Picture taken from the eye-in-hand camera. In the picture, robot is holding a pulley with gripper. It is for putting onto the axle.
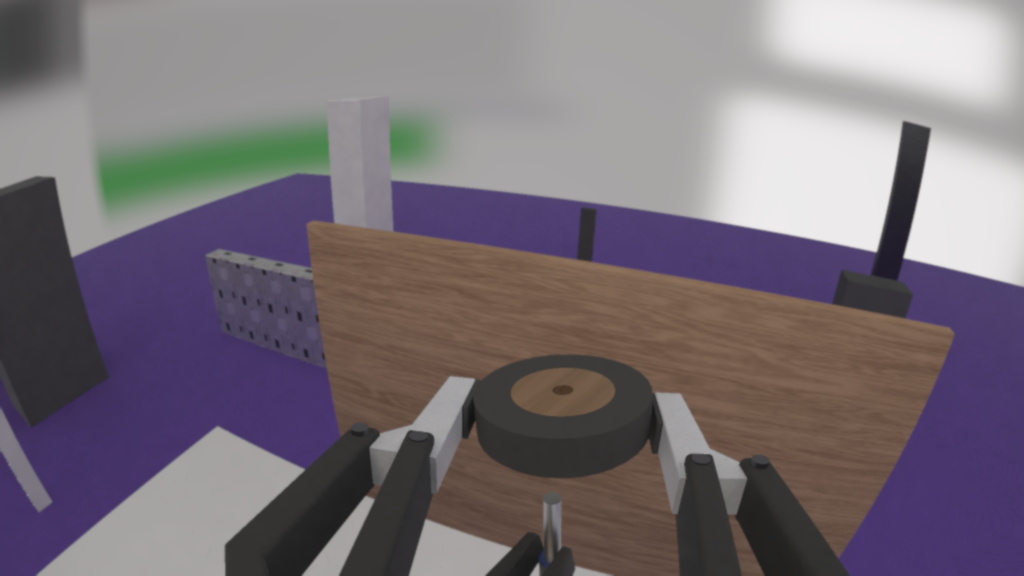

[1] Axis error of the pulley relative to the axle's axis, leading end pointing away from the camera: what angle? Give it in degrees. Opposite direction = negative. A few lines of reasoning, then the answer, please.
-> If it were straight, the pulley would be seen about 52° from end-on
It's seen about 58° from end-on
Its tail end leans 58 - 52 = 6° away from the camera, so its leading end points towards the camera
=> -6

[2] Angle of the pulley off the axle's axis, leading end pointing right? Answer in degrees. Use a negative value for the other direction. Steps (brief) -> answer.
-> Leading end at (563, 428)
10 mm back along its center line: (563, 399)
If it were straight, that would be at (563, 401)
The difference has a component of 0.6 px left
At about 3.42 px/mm, that's 0.6 / 3.42 = 0.2 mm
Its tail end leans asin(0.2 / 10) = 1° that way, so its leading end points right
=> 1
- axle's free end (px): (552, 498)
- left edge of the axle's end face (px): (543, 498)
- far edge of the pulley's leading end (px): (562, 388)
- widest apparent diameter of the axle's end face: 18 px
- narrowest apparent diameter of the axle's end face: 13 px
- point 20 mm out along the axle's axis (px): (551, 452)
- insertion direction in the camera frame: [0.05, 0.93, 0.37]
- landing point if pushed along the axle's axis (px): (563, 491)
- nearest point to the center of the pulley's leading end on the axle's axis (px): (551, 434)
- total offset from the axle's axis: 4.8 mm
